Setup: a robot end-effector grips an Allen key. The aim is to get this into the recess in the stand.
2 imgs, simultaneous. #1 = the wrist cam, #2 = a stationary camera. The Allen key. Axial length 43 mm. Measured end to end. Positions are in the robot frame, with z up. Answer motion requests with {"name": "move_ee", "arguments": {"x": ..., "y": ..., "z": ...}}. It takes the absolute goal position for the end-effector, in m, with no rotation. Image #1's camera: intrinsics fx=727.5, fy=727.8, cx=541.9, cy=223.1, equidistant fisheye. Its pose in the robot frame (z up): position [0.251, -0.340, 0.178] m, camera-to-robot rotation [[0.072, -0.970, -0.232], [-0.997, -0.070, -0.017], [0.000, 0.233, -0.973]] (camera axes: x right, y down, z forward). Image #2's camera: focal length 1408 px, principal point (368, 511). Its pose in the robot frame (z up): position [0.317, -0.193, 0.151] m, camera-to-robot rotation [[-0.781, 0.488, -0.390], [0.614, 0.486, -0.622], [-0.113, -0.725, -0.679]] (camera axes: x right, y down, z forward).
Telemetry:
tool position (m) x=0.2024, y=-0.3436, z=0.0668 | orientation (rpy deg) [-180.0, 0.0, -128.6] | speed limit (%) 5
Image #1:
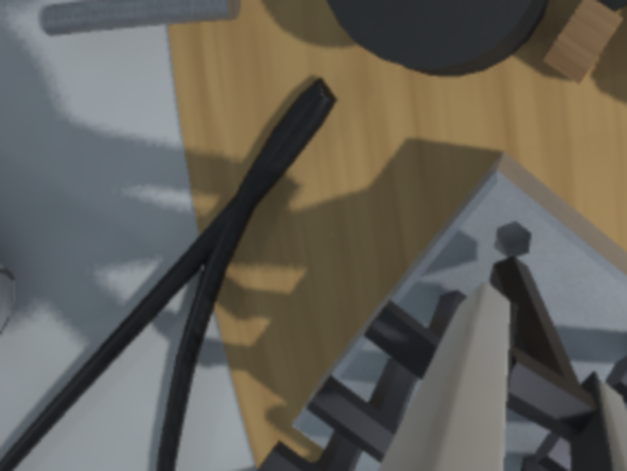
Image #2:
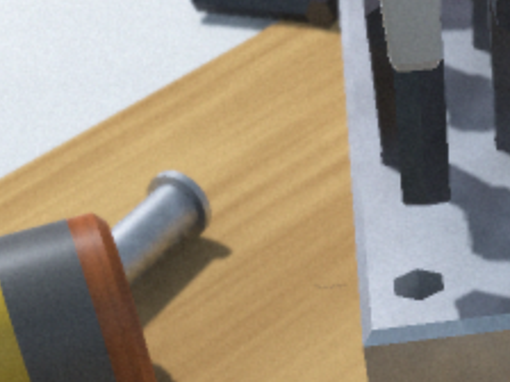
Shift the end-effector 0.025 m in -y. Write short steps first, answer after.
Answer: Now at x=0.2024, y=-0.3436, z=0.0668
Move by x=0.0000, y=-0.0250, z=0.0000
x: 0.2024 + 0.0000 = 0.2024
y: -0.3436 - 0.0250 = -0.3686
z: 0.0668 + 0.0000 = 0.0668
So: {"name": "move_ee", "arguments": {"x": 0.2024, "y": -0.3686, "z": 0.0668}}
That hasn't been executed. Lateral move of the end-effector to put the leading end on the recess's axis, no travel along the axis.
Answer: {"name": "move_ee", "arguments": {"x": 0.2053, "y": -0.3438, "z": 0.0668}}
